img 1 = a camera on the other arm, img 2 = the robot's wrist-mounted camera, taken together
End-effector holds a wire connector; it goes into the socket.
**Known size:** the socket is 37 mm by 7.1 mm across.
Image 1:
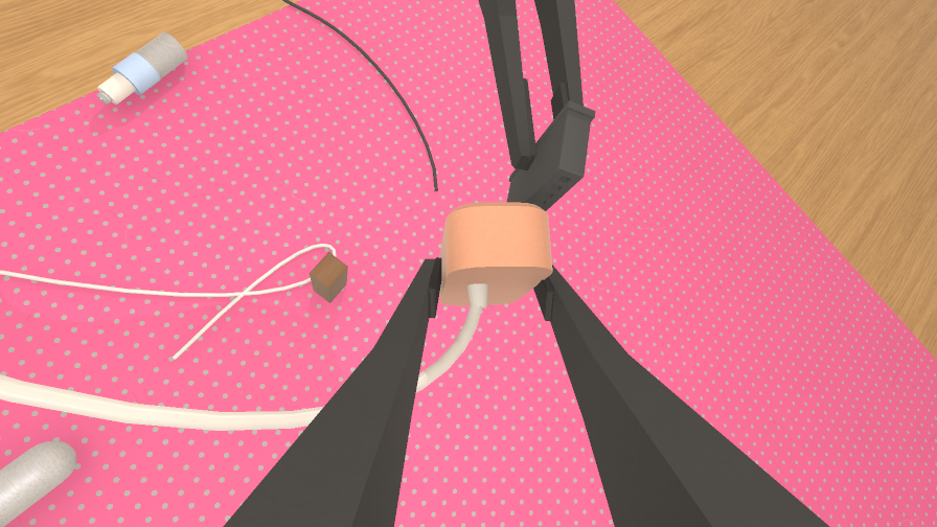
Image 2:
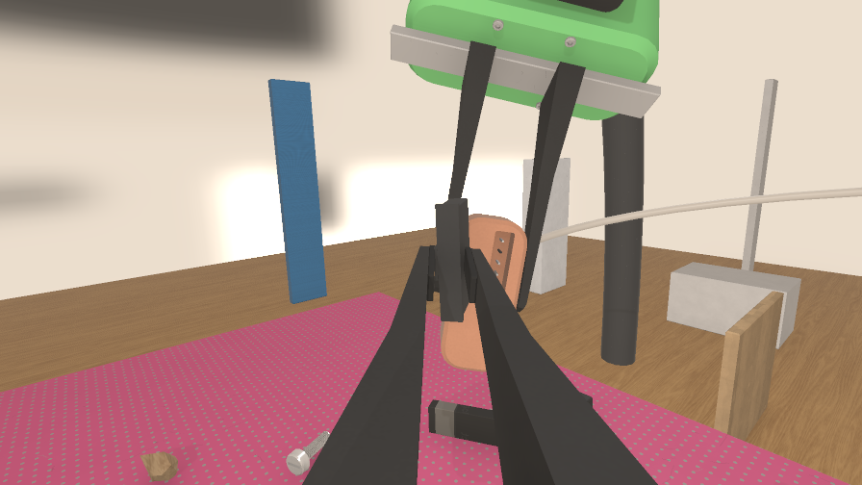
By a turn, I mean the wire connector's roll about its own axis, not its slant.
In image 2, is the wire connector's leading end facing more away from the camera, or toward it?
away

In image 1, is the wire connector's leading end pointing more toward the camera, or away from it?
toward

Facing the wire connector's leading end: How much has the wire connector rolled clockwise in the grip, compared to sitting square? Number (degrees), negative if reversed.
6

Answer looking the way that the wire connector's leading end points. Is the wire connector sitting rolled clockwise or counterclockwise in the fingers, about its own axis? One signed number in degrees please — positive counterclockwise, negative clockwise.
6
